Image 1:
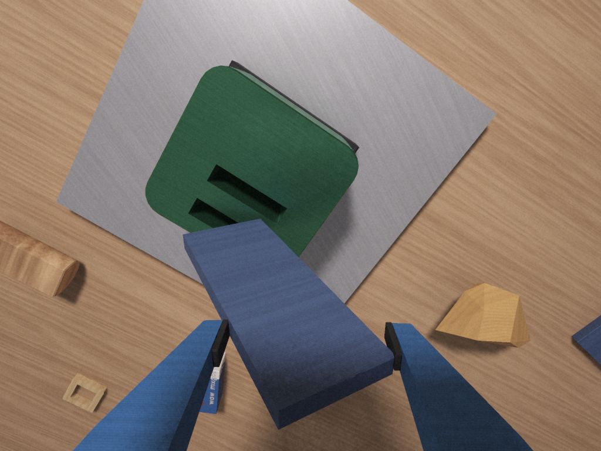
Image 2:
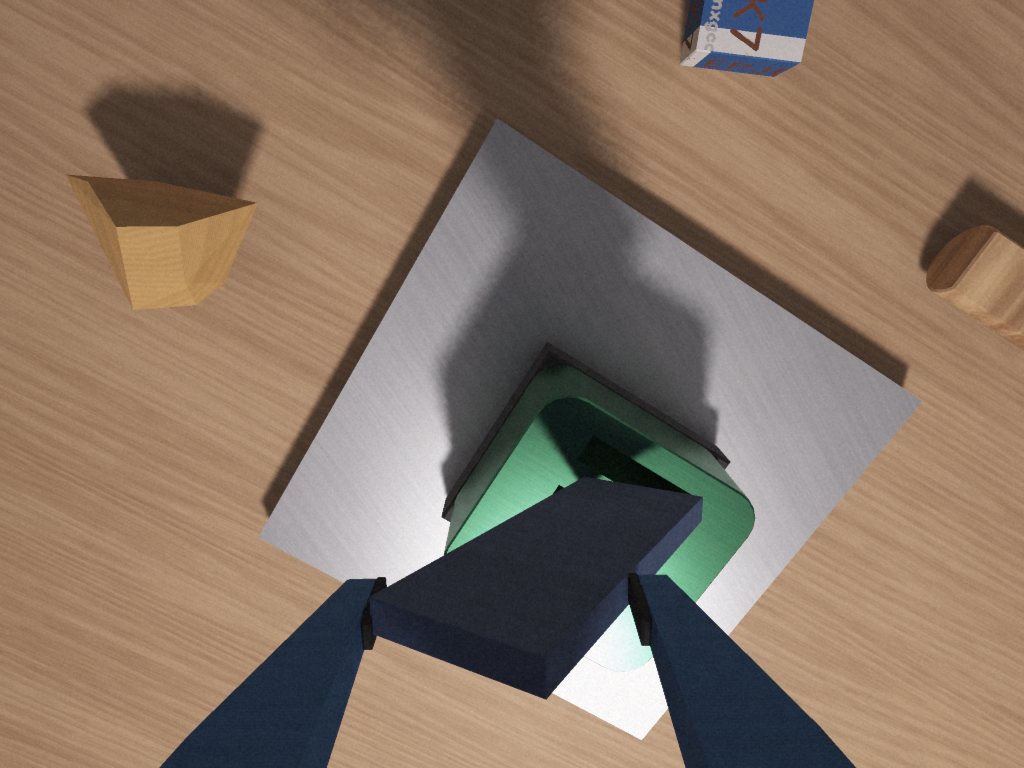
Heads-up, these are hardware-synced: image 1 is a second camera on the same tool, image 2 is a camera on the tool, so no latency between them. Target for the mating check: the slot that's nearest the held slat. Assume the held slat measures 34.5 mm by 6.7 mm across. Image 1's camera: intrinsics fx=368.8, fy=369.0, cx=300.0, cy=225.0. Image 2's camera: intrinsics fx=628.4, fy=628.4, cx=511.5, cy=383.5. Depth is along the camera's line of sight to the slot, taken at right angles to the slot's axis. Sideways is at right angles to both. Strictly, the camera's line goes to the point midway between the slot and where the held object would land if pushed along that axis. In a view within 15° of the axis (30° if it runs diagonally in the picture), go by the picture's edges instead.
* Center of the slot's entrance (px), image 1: [227, 226]
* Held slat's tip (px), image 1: [223, 232]
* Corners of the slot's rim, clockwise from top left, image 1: [197, 197], [266, 239], [256, 254], [188, 213]
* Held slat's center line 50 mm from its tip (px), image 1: [272, 298]
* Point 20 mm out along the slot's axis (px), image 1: [217, 243]
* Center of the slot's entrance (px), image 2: [636, 478]
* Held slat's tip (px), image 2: [640, 497]
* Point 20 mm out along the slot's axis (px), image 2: [650, 508]
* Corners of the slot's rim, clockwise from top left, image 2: [593, 435], [694, 496], [677, 519], [576, 459]
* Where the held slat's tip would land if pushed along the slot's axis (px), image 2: [633, 481]
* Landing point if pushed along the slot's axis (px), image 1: [228, 224]
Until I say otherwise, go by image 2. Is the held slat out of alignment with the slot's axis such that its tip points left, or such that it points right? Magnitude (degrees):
Right, 24.1 degrees
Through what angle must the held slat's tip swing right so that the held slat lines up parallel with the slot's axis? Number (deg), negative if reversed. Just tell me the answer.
-24.1
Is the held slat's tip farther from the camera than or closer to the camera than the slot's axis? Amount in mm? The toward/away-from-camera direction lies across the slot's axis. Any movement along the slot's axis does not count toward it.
Farther, 0.7 mm
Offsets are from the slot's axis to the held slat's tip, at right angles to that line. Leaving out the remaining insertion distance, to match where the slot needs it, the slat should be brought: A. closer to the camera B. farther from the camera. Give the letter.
A
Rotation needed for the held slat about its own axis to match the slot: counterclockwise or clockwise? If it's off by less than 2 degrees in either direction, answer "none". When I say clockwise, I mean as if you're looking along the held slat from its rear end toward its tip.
Clockwise
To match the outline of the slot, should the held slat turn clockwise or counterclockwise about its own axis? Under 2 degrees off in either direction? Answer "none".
Clockwise
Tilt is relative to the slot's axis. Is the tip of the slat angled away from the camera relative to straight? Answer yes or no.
yes
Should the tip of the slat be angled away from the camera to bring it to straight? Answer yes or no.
no
